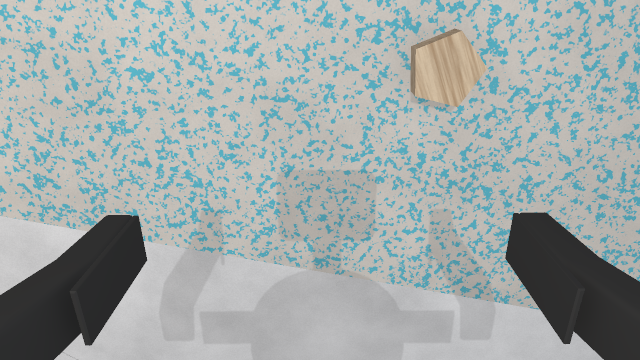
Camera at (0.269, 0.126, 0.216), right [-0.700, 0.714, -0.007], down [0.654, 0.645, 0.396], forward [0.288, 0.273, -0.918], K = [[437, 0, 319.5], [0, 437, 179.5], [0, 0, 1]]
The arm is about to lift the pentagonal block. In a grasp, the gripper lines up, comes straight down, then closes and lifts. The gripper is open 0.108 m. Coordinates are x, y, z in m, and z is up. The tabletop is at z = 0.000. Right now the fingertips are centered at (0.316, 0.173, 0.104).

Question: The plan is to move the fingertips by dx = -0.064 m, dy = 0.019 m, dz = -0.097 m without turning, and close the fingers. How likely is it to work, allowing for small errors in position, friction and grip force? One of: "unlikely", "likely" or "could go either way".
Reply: likely

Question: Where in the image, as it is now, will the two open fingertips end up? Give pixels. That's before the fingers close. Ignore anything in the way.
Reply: (333, 71) and (564, 68)

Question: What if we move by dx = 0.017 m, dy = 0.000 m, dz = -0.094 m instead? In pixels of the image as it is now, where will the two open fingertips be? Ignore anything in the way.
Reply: (193, 162) and (407, 161)

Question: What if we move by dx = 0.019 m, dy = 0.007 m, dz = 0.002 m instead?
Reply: (125, 291) and (475, 290)

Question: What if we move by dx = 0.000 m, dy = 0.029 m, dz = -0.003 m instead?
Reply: (221, 287) and (559, 286)

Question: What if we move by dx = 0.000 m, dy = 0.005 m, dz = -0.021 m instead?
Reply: (177, 214) and (492, 212)

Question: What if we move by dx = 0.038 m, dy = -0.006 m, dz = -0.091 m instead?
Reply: (157, 183) and (369, 181)

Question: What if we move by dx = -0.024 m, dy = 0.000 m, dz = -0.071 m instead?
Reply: (237, 118) and (489, 116)

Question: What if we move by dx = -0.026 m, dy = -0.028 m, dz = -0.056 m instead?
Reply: (179, 75) and (464, 72)

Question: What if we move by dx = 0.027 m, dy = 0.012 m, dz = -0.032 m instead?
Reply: (158, 255) and (436, 254)
